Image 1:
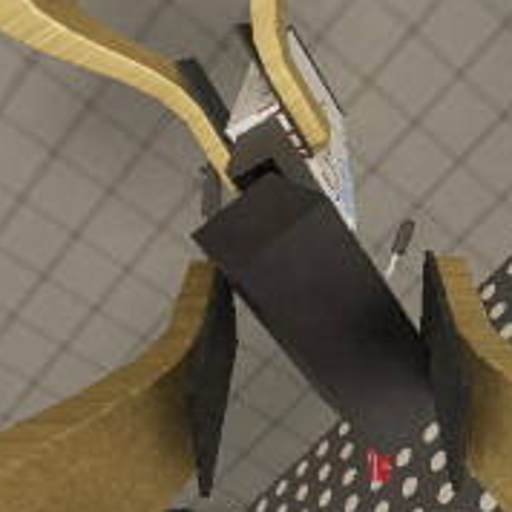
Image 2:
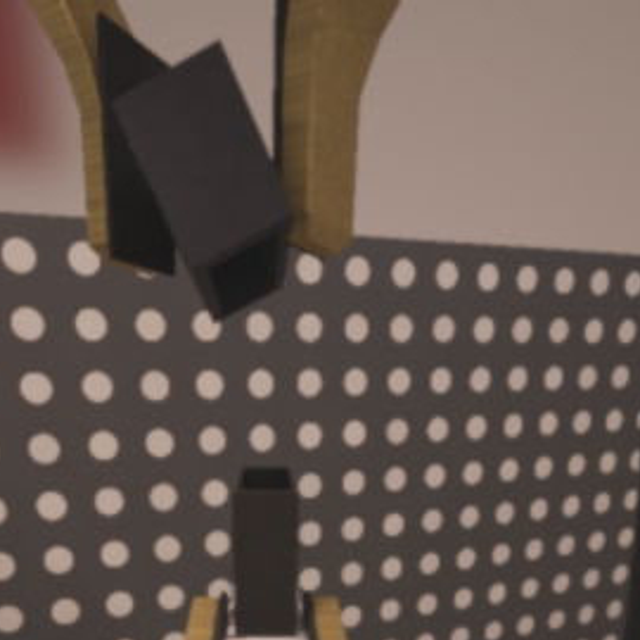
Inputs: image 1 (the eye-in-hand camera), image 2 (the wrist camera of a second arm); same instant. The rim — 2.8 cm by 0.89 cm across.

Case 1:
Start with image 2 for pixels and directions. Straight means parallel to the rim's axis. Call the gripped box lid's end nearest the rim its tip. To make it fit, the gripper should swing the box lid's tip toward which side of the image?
Left
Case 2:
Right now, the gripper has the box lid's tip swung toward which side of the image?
Right
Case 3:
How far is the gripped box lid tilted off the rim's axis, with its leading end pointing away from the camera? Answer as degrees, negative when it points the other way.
-4
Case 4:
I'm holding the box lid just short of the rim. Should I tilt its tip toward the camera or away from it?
Away from the camera.
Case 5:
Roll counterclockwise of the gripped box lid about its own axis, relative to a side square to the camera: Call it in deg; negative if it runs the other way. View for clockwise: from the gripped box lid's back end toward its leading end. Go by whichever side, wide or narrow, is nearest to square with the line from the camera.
5
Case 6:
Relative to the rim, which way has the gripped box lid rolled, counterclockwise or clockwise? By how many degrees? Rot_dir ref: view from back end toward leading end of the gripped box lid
Counterclockwise, 1 degree
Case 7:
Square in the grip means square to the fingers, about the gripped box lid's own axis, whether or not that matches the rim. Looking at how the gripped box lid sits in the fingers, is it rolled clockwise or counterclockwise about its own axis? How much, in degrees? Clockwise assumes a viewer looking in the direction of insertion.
Counterclockwise, 33 degrees
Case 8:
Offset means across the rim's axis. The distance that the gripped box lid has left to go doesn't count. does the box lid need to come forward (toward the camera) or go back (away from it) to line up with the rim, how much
back, 1.2 mm
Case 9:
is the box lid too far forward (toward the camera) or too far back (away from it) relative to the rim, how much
too far forward, 1.2 mm
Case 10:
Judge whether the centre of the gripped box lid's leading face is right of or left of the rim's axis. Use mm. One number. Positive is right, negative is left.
-2.6
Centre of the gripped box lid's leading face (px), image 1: [295, 291]
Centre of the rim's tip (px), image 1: [290, 225]
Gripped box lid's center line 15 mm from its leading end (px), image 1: [343, 327]
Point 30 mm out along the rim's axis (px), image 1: [283, 316]
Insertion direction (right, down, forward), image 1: [-0.04, -0.44, 0.90]
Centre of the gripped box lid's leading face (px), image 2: [246, 281]
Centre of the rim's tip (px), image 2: [265, 477]
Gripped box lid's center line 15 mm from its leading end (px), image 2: [196, 171]
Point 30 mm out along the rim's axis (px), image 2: [265, 261]
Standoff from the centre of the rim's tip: 27.3 mm
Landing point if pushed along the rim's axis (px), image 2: [248, 478]
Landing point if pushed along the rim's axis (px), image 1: [299, 212]
